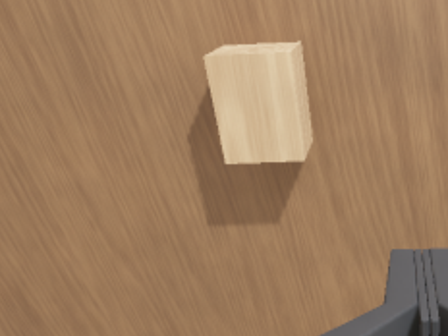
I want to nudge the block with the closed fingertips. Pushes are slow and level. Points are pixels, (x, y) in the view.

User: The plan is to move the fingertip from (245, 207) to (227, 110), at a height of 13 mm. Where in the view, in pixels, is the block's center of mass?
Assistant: (263, 102)

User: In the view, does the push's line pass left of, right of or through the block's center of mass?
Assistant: Left of it

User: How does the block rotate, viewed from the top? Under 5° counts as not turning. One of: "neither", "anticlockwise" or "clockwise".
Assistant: clockwise
